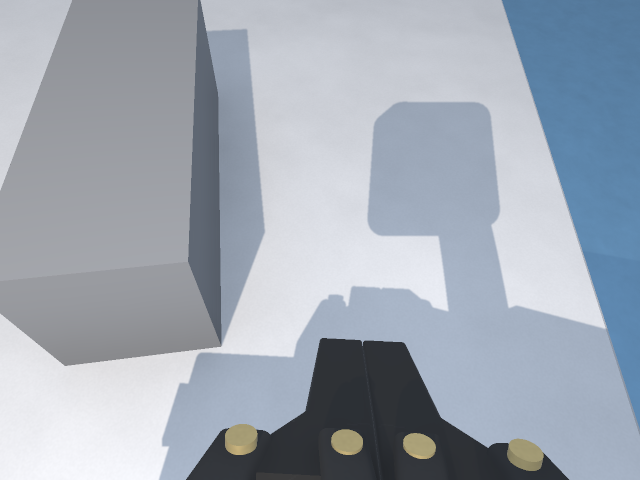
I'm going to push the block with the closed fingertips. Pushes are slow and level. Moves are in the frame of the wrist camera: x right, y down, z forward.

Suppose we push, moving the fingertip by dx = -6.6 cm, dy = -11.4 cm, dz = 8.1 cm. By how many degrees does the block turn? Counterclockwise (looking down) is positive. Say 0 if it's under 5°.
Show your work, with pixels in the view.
The push goes from (359, 383) to (182, 43).
In the view, it goes mostly up.
The center of mass is at (140, 152). Projected to the push's height, it's at (131, 129).
The push's line passes right of the center of mass.
Pushing up, right of the center of mass, turns it counterclockwise.
Answer: 6
